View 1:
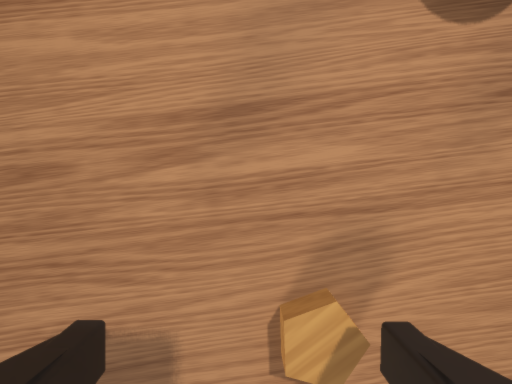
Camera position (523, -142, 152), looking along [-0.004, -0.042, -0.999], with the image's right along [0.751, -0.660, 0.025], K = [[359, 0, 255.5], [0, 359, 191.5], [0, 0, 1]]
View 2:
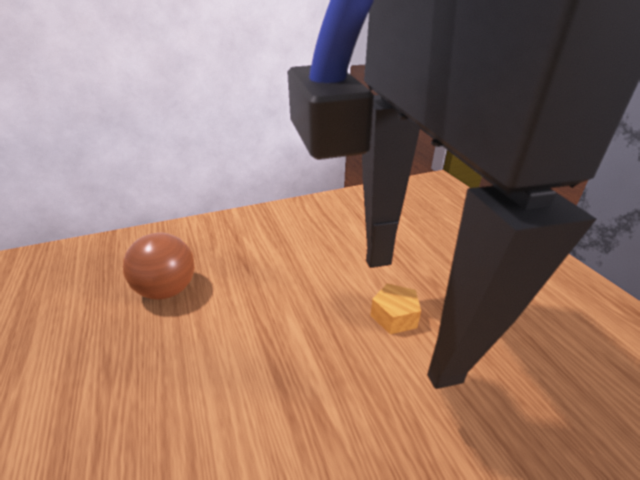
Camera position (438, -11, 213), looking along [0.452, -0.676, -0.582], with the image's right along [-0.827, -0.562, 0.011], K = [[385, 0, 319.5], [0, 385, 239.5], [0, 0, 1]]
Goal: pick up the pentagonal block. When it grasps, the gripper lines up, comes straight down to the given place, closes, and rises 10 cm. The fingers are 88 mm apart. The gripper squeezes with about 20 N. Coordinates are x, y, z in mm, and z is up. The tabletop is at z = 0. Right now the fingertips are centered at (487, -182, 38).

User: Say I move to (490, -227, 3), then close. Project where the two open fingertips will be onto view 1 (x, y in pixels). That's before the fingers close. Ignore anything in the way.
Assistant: (217, 381) and (423, 381)

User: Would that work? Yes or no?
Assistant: No

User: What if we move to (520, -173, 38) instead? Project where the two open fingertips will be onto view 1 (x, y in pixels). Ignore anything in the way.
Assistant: (165, 258) and (439, 260)

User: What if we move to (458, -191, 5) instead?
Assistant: (100, 371) and (313, 371)
